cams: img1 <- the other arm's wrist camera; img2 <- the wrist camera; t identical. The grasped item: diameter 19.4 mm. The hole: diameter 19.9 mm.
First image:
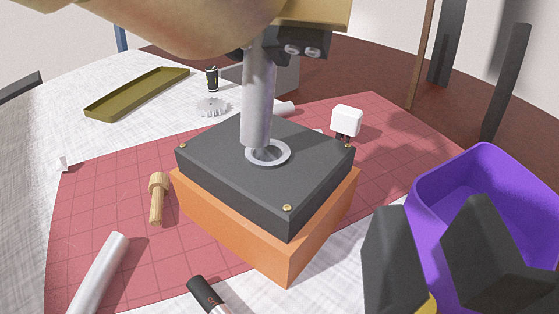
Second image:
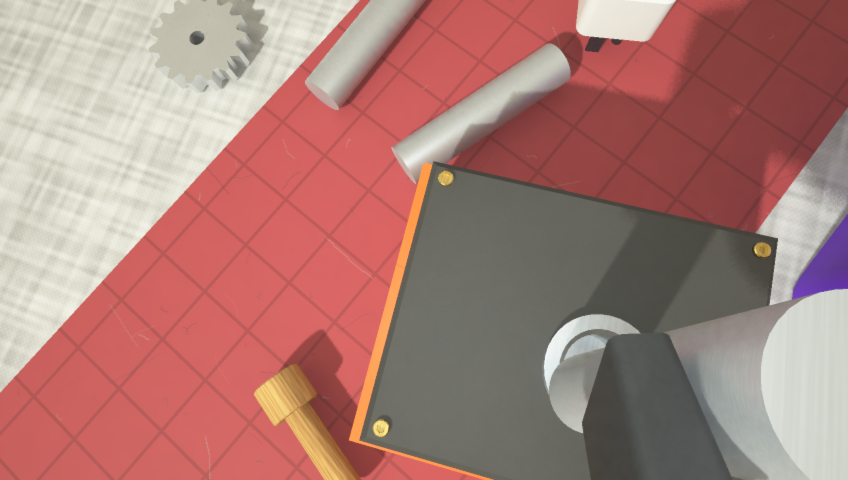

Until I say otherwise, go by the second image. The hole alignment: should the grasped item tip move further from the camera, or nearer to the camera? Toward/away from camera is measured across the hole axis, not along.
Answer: Further

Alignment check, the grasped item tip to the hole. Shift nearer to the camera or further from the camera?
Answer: Further

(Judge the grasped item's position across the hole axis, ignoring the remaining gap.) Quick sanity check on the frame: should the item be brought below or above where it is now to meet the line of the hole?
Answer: Above

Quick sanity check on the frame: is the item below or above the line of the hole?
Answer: Below

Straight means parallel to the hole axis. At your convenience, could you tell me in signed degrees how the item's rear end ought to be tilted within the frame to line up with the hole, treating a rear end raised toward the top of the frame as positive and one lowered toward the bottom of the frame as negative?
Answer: -7°
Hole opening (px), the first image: x=267, y=151
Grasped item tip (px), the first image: x=255, y=140
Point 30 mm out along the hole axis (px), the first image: x=267, y=111
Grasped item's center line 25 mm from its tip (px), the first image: x=257, y=104
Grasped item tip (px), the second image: x=587, y=393
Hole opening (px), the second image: x=600, y=370
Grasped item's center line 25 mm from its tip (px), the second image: x=623, y=393
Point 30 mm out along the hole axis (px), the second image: x=642, y=381
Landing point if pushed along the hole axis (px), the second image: x=577, y=388
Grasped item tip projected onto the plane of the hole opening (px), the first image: x=255, y=152

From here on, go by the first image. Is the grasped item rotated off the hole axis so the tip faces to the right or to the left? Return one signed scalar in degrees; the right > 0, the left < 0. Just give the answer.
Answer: -5

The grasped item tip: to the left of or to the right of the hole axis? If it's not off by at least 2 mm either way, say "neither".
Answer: Left
